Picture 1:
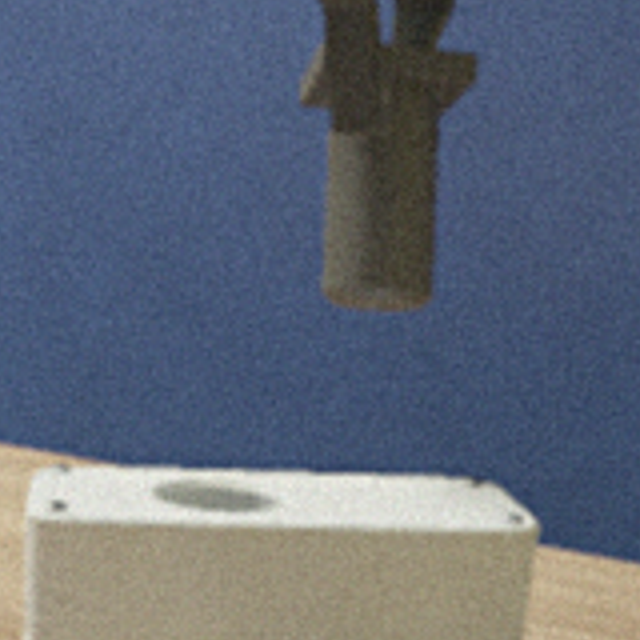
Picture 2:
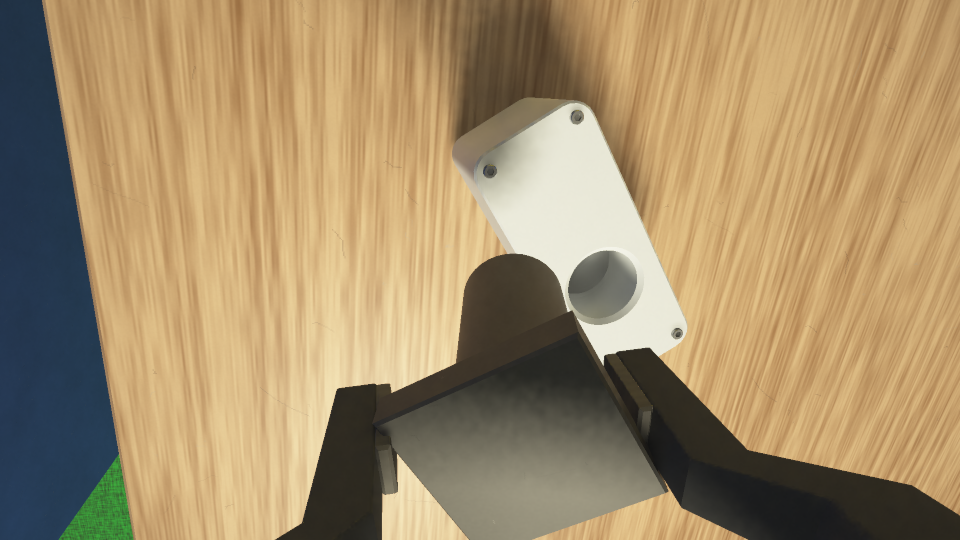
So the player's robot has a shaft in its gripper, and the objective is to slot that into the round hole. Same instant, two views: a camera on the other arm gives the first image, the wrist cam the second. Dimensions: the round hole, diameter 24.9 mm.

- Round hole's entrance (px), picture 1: [222, 494]
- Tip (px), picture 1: [377, 305]
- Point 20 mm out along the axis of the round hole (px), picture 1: [227, 394]
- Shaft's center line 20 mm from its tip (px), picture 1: [381, 213]
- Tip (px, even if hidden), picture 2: [512, 294]
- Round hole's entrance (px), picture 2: [605, 286]
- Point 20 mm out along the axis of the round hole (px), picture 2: [633, 311]
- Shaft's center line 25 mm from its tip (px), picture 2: [516, 353]
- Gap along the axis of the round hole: 35.6 mm
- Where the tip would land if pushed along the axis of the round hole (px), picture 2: [484, 251]
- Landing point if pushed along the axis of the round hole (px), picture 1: [366, 467]
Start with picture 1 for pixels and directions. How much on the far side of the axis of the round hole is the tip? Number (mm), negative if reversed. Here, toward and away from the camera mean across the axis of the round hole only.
33.2
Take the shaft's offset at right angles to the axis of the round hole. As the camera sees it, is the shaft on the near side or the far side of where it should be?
the far side
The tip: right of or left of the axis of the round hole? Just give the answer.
Right
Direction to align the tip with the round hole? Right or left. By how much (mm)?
29.3 mm left
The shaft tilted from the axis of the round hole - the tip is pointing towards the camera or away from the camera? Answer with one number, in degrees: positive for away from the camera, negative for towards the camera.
-13.2
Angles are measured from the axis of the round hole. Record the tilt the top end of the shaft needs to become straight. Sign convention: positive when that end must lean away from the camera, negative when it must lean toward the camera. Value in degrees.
-13.2°
